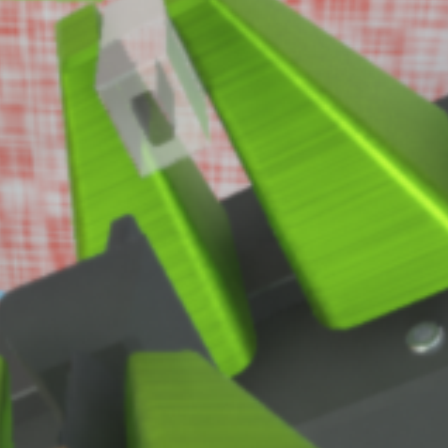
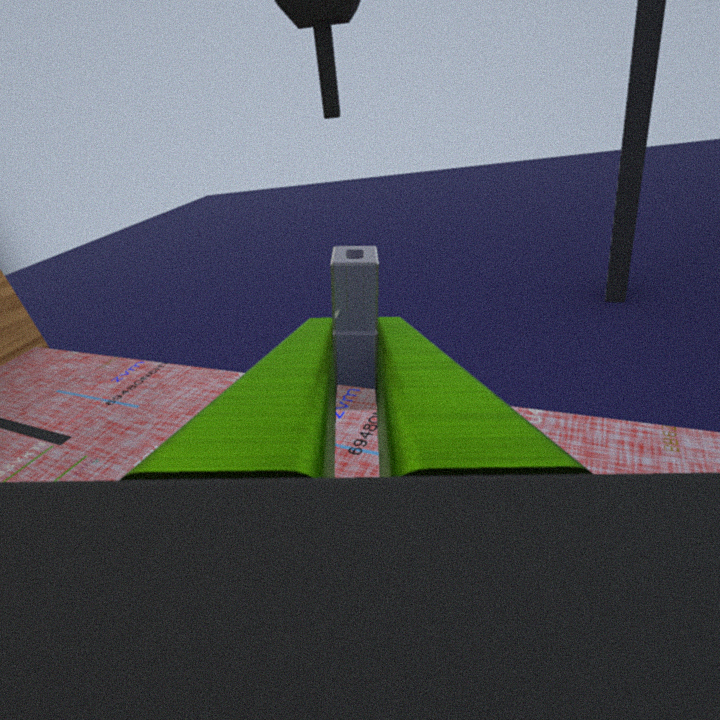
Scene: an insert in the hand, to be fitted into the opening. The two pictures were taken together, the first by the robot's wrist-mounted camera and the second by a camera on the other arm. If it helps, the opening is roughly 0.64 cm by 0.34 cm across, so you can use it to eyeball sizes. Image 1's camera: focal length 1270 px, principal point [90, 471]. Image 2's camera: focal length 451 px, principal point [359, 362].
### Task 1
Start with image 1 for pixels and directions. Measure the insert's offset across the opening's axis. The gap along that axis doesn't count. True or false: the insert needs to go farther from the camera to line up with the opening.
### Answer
False
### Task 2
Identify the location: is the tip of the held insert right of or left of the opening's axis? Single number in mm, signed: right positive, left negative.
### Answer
-1.8
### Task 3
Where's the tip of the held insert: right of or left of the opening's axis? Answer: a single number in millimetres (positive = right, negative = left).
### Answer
-1.8
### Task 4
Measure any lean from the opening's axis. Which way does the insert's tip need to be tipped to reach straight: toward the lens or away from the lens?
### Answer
Away from the lens, by 4°.
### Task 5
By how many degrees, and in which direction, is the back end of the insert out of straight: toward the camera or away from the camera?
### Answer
4°, away from the camera
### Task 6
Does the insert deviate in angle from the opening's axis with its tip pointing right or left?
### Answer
Right
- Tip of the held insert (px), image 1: [132, 238]
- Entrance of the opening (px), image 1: [153, 118]
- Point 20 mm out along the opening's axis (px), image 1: [152, 191]
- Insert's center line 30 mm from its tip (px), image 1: [99, 421]
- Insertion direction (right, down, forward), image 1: [0.04, -0.59, 0.81]
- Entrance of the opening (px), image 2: [354, 253]
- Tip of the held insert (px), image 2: [332, 117]
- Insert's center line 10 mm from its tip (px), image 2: [324, 42]
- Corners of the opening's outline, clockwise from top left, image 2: [346, 249], [363, 249], [363, 258], [345, 258]
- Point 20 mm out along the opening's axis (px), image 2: [353, 136]
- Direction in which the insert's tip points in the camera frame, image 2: [0.10, 0.85, 0.51]
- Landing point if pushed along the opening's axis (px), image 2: [336, 257]
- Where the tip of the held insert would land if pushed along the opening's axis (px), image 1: [136, 150]
